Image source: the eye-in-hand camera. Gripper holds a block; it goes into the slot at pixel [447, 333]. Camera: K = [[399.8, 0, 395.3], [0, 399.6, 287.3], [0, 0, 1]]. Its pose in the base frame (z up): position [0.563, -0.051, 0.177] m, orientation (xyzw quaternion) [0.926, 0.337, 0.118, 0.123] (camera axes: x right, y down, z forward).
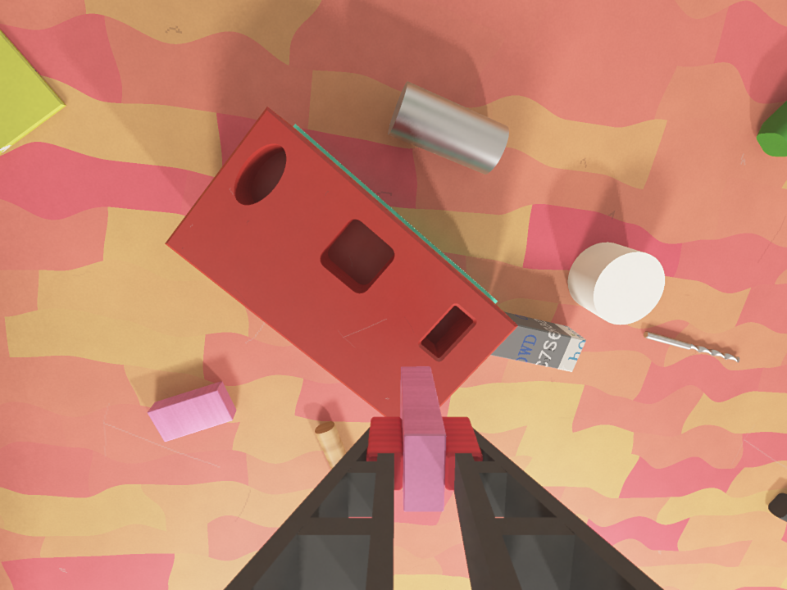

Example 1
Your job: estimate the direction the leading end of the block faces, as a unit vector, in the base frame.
[0.17, 0.01, -0.99]
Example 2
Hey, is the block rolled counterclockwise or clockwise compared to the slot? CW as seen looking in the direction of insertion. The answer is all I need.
Counterclockwise
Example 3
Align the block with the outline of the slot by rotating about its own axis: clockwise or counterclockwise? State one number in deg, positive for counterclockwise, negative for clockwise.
-41
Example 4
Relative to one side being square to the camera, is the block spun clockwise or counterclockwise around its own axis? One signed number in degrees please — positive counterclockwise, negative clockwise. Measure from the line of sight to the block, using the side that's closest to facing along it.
-7
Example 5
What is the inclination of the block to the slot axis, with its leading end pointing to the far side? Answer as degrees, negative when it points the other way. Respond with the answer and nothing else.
-1
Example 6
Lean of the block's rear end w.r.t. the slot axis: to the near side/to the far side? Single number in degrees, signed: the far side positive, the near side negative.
1
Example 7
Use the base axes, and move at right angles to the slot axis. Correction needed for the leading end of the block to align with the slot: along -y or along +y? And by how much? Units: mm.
+y, 15 mm
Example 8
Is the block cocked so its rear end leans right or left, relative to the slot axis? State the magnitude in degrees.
0°
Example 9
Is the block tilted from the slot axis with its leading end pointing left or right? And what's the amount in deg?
0°
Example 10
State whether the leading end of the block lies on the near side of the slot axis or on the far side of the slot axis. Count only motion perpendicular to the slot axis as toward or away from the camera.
Far side
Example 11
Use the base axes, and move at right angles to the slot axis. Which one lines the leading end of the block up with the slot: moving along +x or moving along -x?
+x
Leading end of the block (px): (415, 395)
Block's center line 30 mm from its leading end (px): (423, 464)
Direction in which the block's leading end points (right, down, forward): [-0.01, -0.21, 0.98]
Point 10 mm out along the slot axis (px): (451, 342)
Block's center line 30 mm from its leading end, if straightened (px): (422, 462)
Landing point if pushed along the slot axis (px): (411, 356)
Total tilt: 1°
